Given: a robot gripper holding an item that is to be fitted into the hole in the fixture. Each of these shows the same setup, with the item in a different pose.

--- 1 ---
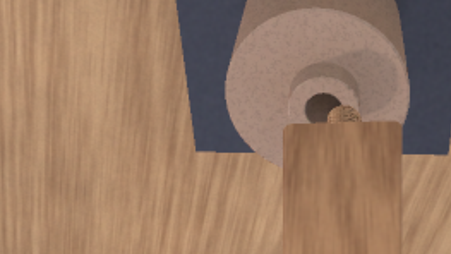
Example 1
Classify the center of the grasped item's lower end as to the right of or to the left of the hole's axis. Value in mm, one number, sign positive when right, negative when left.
+4.8

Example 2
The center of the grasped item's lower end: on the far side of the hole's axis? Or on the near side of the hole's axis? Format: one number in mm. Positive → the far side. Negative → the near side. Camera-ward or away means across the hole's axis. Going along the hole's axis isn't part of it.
-2.0

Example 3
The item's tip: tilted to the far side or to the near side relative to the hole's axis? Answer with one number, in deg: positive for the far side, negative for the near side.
0

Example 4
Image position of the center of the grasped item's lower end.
[344, 120]

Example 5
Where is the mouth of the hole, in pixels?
[323, 110]

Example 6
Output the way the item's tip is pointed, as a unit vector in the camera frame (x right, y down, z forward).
[0.00, -0.64, 0.77]

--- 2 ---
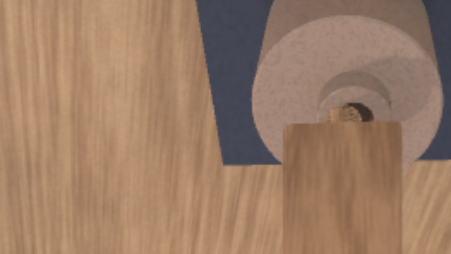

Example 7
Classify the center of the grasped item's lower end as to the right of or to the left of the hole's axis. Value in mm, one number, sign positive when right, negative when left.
-2.2

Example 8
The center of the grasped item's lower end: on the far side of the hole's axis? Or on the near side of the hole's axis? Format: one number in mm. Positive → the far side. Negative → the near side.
-0.5

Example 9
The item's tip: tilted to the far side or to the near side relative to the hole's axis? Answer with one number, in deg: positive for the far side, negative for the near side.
0

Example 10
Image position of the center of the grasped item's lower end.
[344, 120]

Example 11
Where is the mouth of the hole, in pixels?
[354, 121]

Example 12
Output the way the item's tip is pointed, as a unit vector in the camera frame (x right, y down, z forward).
[0.00, -0.64, 0.77]

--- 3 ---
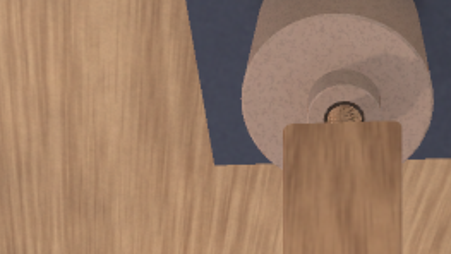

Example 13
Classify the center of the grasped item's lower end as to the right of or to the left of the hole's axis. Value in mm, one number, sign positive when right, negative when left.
0.0

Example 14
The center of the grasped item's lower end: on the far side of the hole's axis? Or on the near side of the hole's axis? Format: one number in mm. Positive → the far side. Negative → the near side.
0.0

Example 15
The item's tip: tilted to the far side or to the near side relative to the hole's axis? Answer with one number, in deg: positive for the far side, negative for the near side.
0

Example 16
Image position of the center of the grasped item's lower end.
[344, 120]

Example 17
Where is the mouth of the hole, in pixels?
[344, 119]

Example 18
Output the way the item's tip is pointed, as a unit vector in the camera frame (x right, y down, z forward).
[0.00, -0.64, 0.77]

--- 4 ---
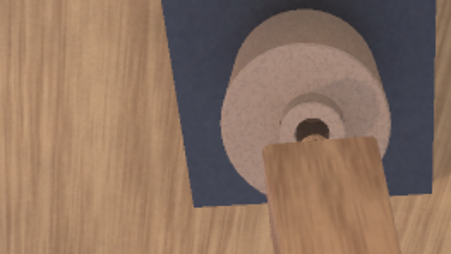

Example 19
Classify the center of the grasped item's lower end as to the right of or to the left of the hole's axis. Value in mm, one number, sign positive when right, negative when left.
+0.4

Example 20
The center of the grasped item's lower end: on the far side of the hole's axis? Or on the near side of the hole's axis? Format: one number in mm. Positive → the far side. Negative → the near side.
-3.5

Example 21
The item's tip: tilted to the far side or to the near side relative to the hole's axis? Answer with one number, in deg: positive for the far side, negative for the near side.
-2

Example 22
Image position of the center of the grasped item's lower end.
[314, 149]

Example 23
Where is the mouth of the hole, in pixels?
[312, 134]

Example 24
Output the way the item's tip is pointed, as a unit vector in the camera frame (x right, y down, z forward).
[-0.12, -0.52, 0.84]

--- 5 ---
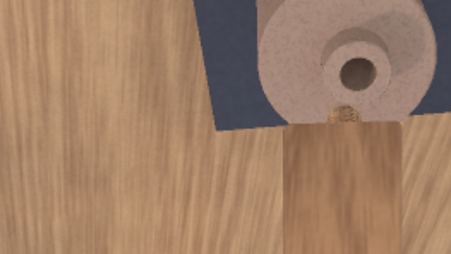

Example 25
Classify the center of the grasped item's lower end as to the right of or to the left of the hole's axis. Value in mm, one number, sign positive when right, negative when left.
-5.3

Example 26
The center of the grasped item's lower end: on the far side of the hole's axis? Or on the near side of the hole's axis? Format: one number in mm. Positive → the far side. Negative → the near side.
+0.8

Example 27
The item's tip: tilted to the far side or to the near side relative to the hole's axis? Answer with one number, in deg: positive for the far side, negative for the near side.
+3

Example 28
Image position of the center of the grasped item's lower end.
[344, 120]

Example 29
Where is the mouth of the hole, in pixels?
[358, 74]

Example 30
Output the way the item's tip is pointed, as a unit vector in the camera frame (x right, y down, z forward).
[0.00, -0.64, 0.77]

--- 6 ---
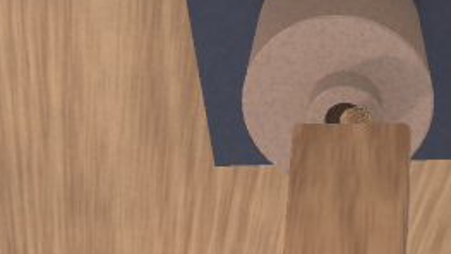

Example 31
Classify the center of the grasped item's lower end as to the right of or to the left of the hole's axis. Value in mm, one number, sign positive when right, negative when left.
+2.7

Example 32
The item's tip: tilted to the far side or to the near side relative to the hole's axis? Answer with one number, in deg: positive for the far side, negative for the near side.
0

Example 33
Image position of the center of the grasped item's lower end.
[356, 121]

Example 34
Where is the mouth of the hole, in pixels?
[344, 121]

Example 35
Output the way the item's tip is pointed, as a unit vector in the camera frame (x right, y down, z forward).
[0.05, -0.63, 0.78]

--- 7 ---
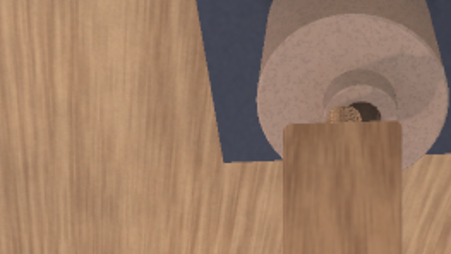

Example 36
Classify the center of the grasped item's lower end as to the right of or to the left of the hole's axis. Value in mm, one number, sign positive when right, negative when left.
-3.7

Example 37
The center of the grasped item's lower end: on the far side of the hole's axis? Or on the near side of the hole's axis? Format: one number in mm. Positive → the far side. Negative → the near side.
-0.3

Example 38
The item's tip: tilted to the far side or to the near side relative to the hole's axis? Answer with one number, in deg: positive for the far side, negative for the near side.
+1

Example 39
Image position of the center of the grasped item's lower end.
[344, 120]

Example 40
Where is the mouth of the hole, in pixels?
[361, 119]

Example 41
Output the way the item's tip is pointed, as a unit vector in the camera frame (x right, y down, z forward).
[0.00, -0.64, 0.77]

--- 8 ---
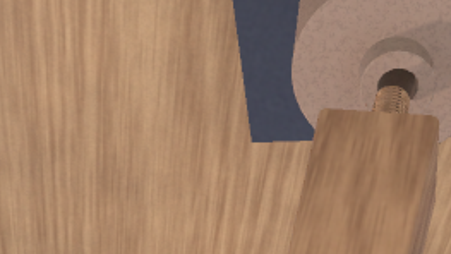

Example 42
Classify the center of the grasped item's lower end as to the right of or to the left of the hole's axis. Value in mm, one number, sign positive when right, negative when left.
-1.5

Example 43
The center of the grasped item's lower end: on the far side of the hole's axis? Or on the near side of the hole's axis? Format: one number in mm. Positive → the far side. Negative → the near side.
+1.0

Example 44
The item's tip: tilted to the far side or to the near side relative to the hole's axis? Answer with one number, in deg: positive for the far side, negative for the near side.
-4

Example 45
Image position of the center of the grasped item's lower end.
[392, 100]

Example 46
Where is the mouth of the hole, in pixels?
[398, 87]

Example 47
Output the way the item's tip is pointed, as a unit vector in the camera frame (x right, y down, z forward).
[0.17, -0.70, 0.69]
